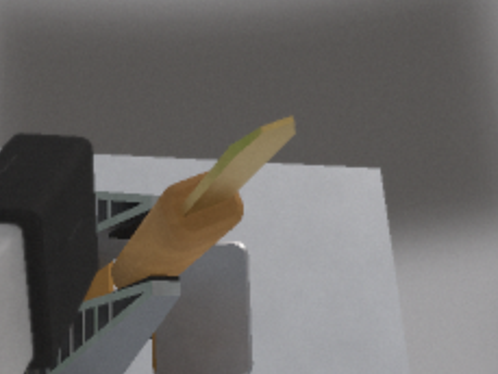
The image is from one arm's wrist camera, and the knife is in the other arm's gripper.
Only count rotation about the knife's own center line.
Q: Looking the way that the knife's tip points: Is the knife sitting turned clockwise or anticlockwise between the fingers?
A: Clockwise
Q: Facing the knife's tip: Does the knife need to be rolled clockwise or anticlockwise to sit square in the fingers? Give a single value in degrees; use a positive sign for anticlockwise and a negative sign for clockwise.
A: -23
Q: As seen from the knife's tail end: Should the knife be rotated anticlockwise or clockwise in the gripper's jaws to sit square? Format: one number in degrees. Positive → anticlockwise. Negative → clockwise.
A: 23
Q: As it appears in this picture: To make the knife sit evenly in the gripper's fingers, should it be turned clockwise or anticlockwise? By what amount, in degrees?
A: 23° clockwise
